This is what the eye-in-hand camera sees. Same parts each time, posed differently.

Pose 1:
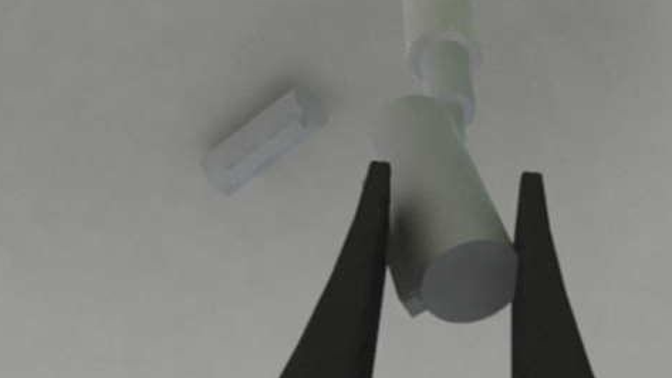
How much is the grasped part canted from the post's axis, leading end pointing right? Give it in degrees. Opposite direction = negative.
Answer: -11

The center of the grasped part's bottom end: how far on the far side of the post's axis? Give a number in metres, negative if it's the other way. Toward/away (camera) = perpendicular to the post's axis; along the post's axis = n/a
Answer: -0.007

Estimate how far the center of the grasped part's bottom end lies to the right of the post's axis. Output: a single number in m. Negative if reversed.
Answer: -0.006

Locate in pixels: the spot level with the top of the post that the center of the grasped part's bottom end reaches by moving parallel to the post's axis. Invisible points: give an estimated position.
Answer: (408, 114)

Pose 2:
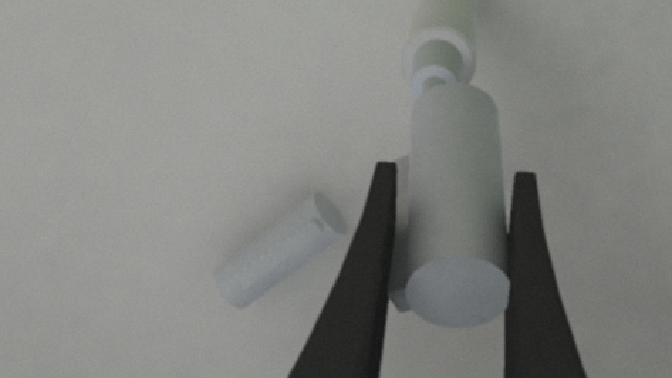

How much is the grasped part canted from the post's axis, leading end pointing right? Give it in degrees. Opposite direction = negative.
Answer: -4

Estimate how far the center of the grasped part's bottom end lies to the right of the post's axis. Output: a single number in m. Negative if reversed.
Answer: +0.003

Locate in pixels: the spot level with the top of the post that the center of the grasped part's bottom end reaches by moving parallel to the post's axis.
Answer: (455, 110)

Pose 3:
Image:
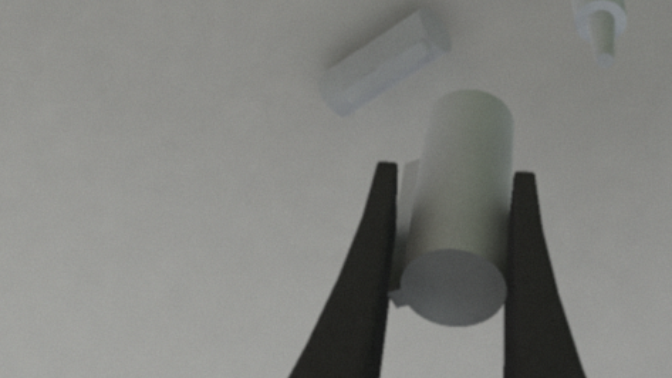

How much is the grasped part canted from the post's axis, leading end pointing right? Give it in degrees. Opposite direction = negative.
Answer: +2

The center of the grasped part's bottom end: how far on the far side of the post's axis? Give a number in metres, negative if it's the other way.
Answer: +0.008

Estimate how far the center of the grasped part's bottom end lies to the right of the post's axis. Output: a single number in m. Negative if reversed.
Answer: -0.018

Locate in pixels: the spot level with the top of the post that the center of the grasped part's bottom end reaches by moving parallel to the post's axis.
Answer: (471, 113)

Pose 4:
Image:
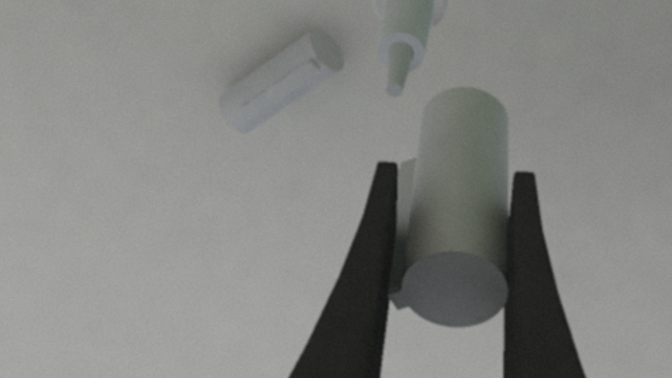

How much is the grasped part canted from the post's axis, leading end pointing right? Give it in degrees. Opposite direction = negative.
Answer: -1

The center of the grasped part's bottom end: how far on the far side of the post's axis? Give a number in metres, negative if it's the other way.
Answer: -0.001

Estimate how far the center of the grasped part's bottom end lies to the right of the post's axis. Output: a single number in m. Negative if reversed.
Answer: +0.010

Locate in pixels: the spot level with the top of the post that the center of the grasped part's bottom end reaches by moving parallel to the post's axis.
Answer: (467, 92)

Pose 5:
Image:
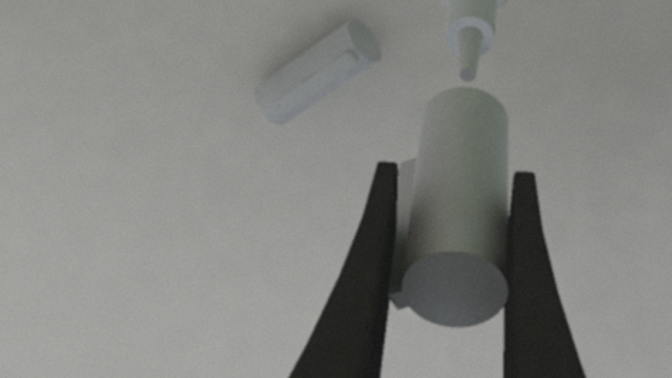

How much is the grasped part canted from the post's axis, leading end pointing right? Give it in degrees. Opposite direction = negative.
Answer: 0

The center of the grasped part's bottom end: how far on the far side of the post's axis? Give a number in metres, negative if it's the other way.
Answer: +0.002

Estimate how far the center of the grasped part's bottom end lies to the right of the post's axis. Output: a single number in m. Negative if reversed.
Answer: 0.000

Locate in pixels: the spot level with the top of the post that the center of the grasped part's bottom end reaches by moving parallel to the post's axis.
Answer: (466, 89)

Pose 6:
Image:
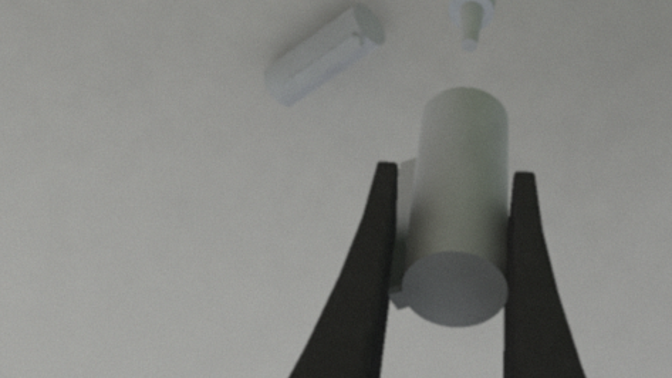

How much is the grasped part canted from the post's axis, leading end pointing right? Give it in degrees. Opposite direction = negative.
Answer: 0

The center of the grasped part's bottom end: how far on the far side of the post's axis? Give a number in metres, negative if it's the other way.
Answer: 0.000

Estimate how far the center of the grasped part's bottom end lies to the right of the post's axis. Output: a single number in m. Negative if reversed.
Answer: 0.000

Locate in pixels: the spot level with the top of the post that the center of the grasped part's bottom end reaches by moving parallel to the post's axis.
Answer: (469, 45)
